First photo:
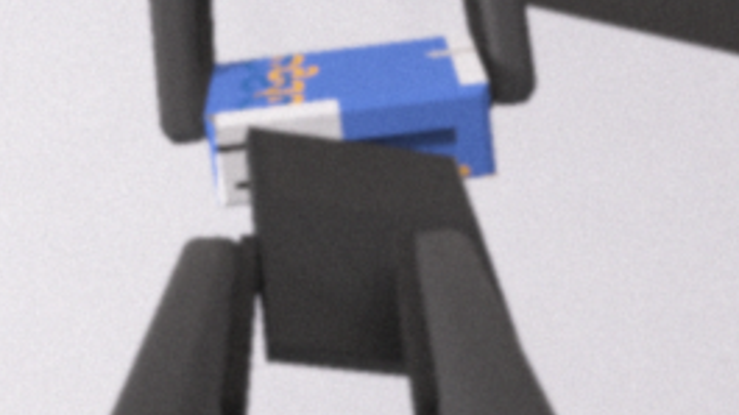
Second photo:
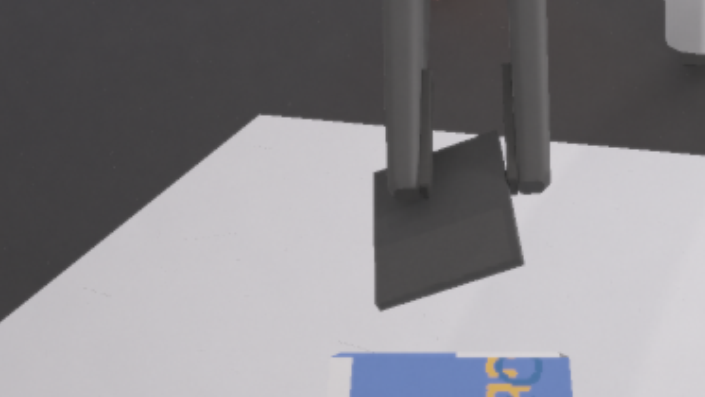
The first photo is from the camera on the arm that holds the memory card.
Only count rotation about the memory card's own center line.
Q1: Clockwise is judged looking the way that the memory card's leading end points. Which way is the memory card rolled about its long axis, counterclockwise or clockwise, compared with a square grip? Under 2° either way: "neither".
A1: clockwise

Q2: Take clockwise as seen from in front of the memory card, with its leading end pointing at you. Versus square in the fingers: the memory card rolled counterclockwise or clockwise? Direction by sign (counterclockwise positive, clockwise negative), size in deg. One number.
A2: 16
